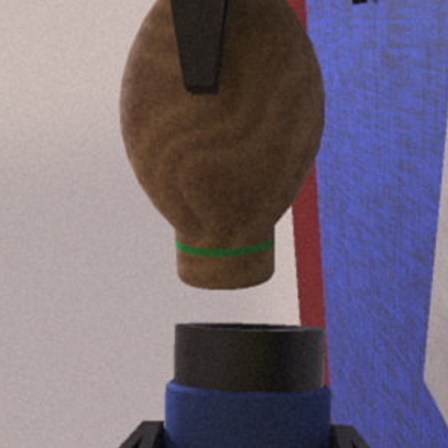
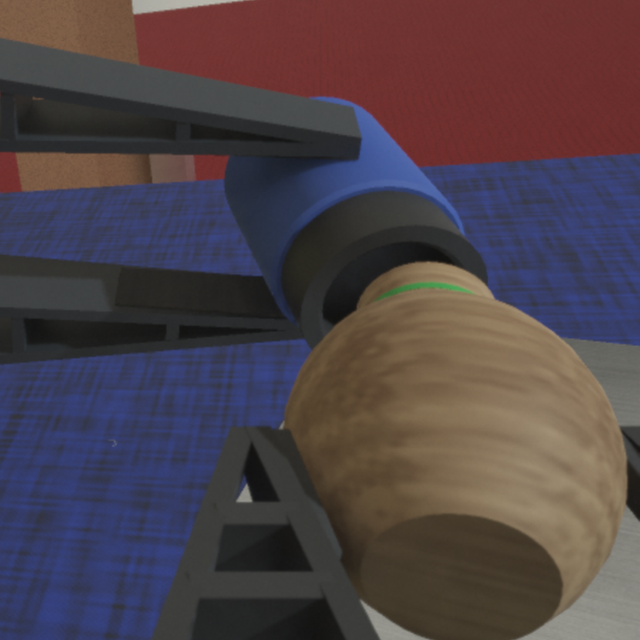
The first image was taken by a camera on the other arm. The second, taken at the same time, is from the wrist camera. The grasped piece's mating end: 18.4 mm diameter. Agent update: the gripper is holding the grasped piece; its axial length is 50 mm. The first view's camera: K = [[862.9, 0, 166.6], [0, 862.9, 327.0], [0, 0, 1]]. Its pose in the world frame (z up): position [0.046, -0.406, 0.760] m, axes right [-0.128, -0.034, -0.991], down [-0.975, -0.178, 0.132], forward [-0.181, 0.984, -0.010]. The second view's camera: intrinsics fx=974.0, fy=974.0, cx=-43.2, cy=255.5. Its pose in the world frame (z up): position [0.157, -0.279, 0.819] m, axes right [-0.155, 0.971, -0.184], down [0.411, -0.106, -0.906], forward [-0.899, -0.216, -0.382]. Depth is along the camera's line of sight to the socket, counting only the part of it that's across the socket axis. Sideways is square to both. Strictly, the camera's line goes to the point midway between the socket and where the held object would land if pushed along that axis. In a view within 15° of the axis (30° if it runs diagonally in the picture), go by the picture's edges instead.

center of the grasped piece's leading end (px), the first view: (225, 275)
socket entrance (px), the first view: (249, 326)
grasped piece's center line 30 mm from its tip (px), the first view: (221, 112)
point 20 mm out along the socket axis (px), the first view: (252, 219)
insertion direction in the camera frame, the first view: [-0.02, 1.00, 0.05]
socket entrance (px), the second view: (393, 304)
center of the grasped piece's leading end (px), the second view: (424, 315)
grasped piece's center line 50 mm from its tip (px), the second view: (457, 578)
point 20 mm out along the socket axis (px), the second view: (448, 387)
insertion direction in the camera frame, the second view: [0.00, -0.53, 0.85]
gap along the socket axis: 9.5 mm
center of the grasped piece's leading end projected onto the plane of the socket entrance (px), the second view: (399, 278)
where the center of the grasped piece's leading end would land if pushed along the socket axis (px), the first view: (224, 325)
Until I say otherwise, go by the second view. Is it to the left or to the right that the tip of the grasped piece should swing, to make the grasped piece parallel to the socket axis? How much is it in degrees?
left, 14°
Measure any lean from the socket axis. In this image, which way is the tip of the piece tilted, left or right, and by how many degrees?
Right, 14 degrees
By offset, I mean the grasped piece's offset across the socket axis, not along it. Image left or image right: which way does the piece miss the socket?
Image right
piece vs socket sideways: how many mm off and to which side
2.8 mm, right
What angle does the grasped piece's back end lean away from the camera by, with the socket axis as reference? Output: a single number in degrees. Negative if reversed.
-13
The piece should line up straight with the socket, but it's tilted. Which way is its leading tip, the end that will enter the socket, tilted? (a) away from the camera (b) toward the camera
a
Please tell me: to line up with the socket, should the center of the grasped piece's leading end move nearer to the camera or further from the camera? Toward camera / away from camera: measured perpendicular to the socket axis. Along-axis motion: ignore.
further
